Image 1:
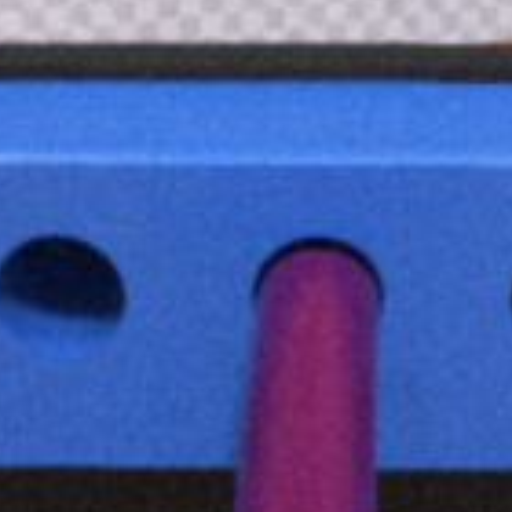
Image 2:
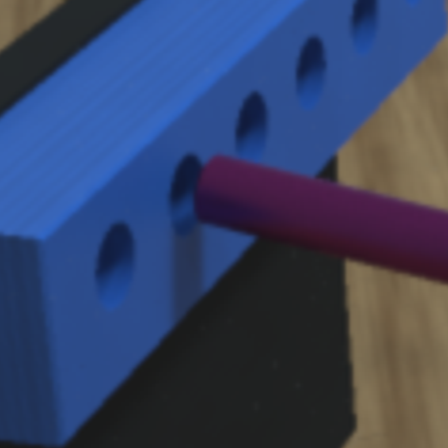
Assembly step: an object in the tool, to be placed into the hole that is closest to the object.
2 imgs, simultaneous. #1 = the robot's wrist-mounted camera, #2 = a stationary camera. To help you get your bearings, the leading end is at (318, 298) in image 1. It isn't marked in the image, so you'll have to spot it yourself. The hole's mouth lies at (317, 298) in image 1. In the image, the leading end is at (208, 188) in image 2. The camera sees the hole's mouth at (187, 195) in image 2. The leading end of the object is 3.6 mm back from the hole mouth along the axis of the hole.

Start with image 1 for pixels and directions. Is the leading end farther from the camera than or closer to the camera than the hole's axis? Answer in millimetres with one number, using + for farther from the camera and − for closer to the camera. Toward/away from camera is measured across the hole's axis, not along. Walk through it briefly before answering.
Image 1: leading end at (318, 298), hole at (317, 298)
Image 2: leading end at (208, 188), hole at (187, 195)
Let g be the gap along the axis, d the offset away from image 1's camera, and s the offset to the right in image 1
s ≈ 0.1 mm
In image 1 it looks 0.0 mm out along the axis: 0.39 g + 0.92 d = 0.0
In image 2 it looks 3.1 mm out along the axis: 0.91 g + 0.19 d + 0.37 s = 3.1
Solving: g = 3.7 mm, d = -1.6 mm
=> -1.6

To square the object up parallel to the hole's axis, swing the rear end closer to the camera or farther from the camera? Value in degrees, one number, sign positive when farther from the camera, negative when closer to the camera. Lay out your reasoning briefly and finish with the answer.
If it were straight, the object would be seen about 23° from end-on
It's seen about 31° from end-on
Its rear end leans 31 - 23 = 8° farther from the camera, so its leading end points closer to the camera
=> -8

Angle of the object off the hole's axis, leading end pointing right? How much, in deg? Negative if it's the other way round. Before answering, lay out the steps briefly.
Leading end at (318, 298)
30 mm back along its center line: (306, 493)
If it were straight, that would be at (318, 449)
The difference has a component of 11.4 px left
At about 12.8 px/mm, that's 11.4 / 12.8 = 0.9 mm
Its rear end leans asin(0.9 / 30) = 2° that way, so its leading end points right
=> +2
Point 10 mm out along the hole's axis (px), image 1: (317, 341)
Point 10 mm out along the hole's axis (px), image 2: (246, 201)
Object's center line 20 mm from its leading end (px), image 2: (327, 217)
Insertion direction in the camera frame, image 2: [-0.97, -0.08, 0.24]
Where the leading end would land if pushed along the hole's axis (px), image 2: (186, 185)
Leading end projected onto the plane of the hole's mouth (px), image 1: (319, 284)

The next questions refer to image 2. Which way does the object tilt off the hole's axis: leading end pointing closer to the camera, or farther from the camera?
Closer

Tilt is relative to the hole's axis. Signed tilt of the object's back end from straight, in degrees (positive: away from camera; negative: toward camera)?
+2°

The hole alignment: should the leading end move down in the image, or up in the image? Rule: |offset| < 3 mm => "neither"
neither
